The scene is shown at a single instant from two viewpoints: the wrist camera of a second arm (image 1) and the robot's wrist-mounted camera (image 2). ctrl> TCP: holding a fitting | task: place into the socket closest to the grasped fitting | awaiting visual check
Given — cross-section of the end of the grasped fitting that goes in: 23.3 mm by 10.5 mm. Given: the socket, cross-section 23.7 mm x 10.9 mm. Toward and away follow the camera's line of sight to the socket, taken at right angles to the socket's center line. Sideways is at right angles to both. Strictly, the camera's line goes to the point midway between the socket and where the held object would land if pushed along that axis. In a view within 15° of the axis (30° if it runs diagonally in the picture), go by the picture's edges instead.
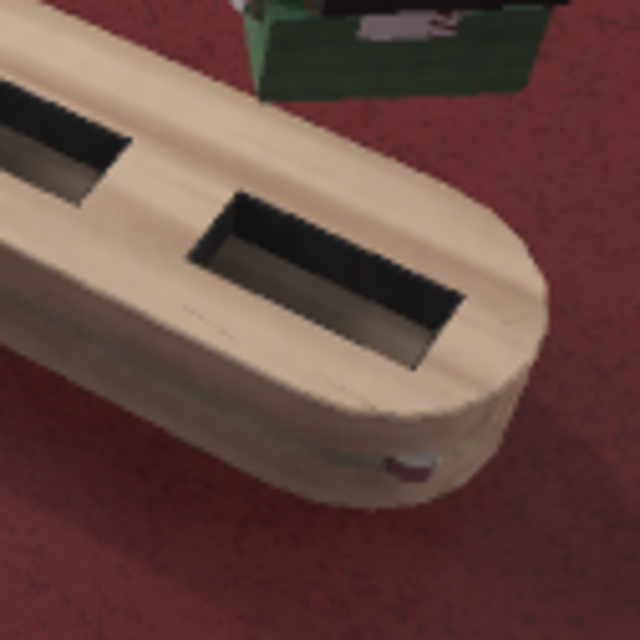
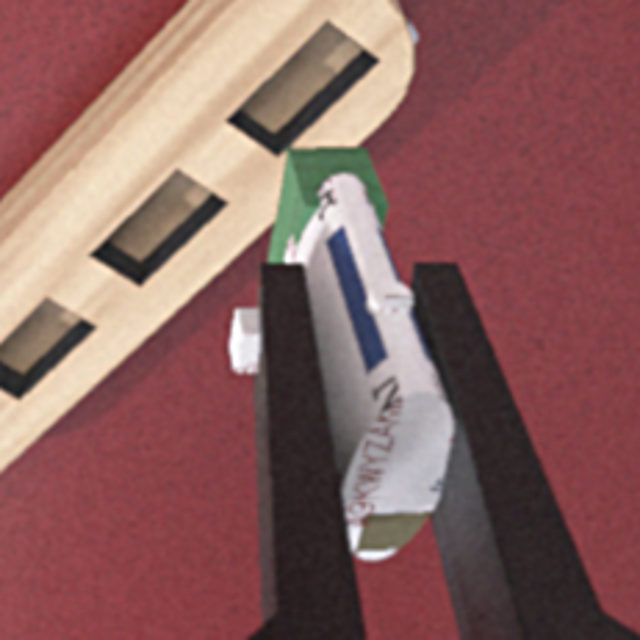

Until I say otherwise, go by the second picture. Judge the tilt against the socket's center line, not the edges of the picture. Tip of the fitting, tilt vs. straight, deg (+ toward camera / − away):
5°

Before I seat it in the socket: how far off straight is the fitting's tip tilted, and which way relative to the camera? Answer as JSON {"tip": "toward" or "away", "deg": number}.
{"tip": "toward", "deg": 5}

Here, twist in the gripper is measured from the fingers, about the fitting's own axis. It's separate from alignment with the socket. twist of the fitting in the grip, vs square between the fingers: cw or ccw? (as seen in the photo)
cw

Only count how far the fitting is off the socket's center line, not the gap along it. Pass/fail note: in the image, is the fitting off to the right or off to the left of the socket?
Off to the left

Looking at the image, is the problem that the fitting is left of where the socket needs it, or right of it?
It's left of it.

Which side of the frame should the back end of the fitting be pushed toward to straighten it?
Left

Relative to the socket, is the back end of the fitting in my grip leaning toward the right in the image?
Yes

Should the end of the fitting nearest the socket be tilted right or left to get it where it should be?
right

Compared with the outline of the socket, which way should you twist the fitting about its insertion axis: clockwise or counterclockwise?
Twist it clockwise.

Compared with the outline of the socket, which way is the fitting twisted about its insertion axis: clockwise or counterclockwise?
It's twisted counterclockwise.
